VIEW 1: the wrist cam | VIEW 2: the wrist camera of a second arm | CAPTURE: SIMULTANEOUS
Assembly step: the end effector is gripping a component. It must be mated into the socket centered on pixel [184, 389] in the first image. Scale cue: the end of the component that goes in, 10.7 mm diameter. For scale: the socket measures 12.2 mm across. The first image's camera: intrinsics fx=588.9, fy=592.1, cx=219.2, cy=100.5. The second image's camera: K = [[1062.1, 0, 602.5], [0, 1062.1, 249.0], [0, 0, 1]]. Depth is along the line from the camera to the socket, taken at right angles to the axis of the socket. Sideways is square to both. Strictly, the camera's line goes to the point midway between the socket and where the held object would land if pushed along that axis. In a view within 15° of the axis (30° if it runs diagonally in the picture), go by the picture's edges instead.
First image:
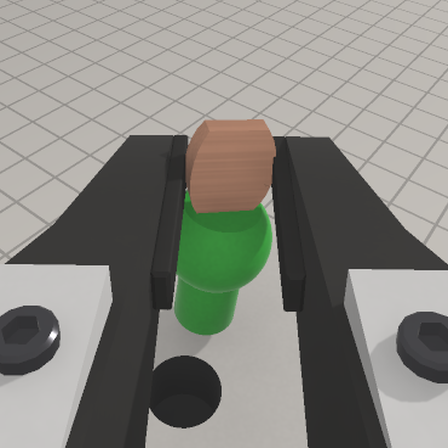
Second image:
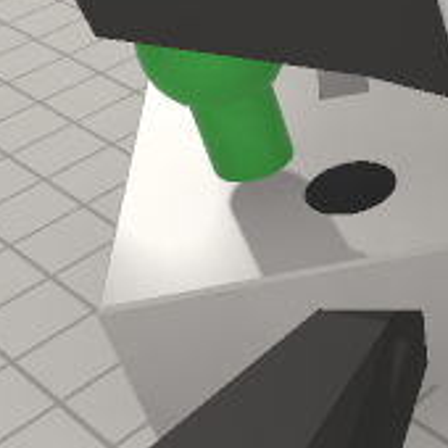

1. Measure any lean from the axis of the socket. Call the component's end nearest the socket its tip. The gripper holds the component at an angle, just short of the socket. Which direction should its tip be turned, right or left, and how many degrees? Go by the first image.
Right, 5 degrees

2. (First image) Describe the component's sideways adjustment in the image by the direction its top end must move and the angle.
Left, 5°

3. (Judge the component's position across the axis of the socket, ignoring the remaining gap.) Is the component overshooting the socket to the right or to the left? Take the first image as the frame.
right

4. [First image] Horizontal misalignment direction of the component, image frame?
right

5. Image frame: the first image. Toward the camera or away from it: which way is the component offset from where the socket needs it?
Away

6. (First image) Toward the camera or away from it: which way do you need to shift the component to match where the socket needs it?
Toward

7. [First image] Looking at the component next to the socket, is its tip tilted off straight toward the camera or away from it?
Its tip is tilted off toward the camera.

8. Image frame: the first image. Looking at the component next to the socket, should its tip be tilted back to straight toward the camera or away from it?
Its tip should be tilted back away from the camera.

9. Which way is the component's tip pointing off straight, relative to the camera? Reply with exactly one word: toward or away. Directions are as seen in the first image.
toward
